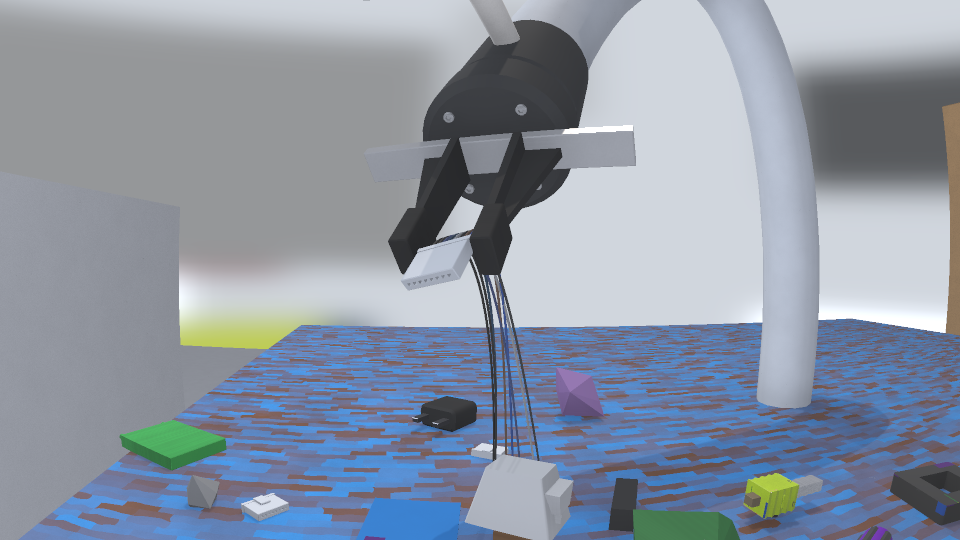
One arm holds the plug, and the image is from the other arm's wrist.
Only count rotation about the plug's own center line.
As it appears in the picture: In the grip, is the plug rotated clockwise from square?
No
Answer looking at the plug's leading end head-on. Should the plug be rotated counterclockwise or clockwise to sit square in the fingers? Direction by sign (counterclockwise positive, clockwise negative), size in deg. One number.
-17
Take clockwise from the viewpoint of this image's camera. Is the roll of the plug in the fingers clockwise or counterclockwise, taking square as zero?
Counterclockwise
